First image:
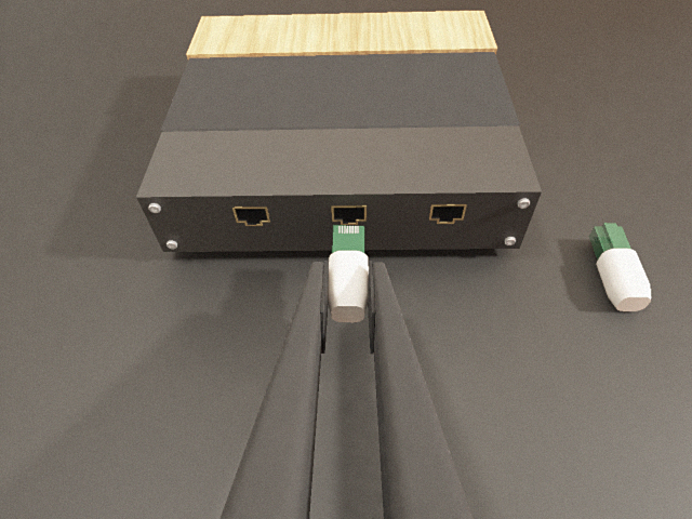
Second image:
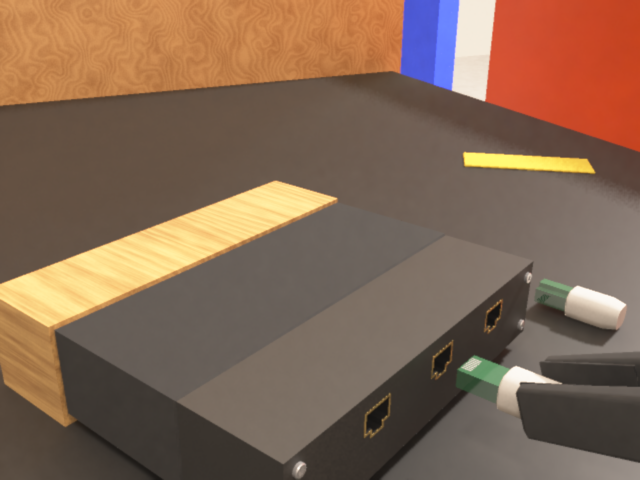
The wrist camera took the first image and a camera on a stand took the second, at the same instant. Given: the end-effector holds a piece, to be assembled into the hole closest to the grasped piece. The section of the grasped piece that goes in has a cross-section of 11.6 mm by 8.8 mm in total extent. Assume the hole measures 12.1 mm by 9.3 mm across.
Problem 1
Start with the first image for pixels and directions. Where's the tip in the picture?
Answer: [348, 231]
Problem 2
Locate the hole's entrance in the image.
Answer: [349, 213]
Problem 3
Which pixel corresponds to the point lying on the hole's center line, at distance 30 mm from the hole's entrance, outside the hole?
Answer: [348, 274]
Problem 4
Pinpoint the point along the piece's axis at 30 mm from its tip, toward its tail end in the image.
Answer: [347, 294]
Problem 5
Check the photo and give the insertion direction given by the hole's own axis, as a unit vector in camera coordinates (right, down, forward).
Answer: [0.01, -0.78, 0.62]
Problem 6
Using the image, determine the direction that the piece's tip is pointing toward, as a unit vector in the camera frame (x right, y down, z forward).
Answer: [0.01, -0.77, 0.63]
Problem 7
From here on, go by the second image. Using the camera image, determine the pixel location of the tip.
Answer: [464, 370]
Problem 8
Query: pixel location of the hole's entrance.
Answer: [442, 359]
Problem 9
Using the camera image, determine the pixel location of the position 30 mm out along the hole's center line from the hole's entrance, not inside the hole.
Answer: [525, 393]
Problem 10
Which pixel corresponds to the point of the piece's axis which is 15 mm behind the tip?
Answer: [506, 387]
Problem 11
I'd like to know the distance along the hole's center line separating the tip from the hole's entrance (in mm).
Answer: 8.6 mm
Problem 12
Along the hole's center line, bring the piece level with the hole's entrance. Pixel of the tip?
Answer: [441, 361]
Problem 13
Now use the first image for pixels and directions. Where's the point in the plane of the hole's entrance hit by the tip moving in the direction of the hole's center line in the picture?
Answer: [348, 215]
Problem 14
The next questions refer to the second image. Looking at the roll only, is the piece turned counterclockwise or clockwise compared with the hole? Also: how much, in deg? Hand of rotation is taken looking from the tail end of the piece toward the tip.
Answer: Clockwise, 1°
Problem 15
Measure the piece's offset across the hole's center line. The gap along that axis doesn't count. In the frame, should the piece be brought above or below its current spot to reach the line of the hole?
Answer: Above
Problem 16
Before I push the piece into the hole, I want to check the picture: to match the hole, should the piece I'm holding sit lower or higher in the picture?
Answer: higher
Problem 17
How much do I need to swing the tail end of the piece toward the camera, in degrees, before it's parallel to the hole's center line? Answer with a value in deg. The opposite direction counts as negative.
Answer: -1
